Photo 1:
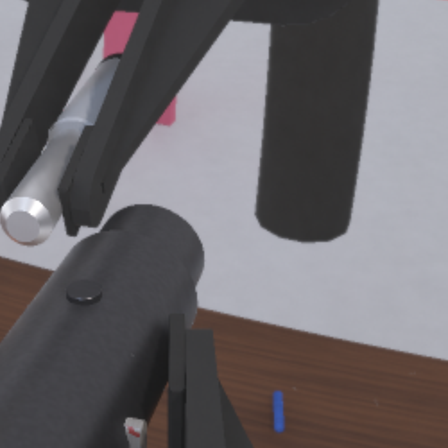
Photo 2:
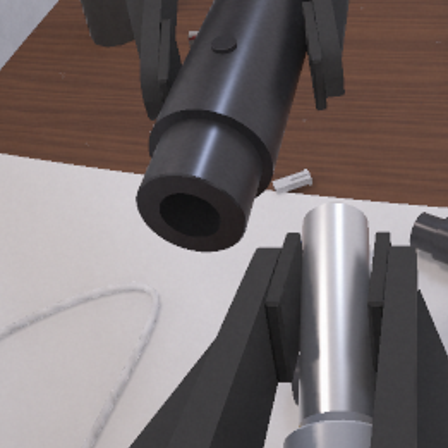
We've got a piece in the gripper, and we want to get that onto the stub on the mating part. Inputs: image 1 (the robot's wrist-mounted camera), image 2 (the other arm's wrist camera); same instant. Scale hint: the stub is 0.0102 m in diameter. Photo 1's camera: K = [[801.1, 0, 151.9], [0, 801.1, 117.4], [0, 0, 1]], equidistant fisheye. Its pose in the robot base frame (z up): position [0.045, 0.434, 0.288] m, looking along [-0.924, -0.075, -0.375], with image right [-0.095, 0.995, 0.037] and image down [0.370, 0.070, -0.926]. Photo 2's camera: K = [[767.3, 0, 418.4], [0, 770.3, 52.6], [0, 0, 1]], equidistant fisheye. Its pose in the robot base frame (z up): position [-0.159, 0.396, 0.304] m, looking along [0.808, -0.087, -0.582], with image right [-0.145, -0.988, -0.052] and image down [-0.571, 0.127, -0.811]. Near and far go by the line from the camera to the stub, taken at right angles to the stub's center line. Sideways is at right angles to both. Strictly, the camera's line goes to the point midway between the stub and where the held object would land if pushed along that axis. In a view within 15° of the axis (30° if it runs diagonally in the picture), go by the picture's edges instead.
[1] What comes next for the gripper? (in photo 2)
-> Tilt the piece's back end 8° left, pivoting on its leading end. Move the piece 23.2 mm right and 6.4 mm toward the camera. Then slide it straight on.
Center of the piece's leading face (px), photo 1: (151, 251)
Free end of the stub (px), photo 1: (22, 226)
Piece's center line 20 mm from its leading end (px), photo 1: (114, 316)
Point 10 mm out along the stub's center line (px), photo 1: (5, 253)
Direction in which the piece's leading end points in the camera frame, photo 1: [0.29, -0.35, 0.89]
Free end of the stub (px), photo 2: (335, 215)
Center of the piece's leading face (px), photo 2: (189, 215)
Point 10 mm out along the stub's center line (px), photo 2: (335, 170)
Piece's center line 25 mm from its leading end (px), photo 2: (225, 116)
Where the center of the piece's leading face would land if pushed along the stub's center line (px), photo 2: (187, 227)
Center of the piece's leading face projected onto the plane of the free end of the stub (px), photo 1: (154, 244)
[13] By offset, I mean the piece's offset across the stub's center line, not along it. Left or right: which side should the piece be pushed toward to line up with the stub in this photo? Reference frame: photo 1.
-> left
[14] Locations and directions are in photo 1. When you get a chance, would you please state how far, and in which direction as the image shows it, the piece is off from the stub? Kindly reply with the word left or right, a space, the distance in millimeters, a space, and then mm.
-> right 22.4 mm
